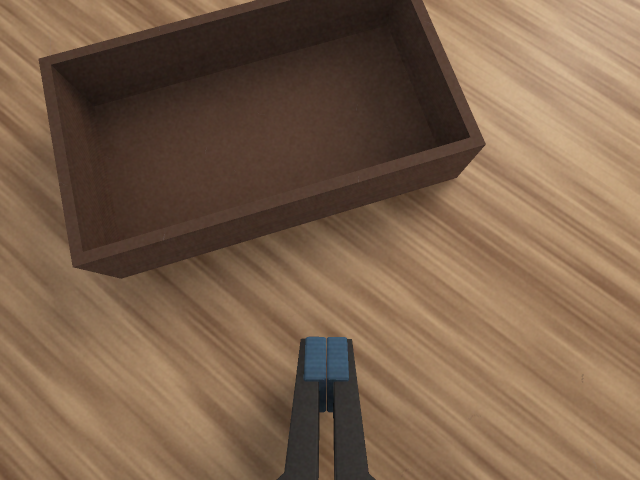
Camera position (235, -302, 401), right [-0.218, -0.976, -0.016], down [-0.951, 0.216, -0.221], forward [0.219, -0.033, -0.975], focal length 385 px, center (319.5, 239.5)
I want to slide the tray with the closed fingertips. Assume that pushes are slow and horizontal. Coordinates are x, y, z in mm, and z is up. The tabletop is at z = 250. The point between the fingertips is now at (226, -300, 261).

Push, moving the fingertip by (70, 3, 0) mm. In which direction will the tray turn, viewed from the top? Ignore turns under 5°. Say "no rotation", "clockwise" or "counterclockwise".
no rotation
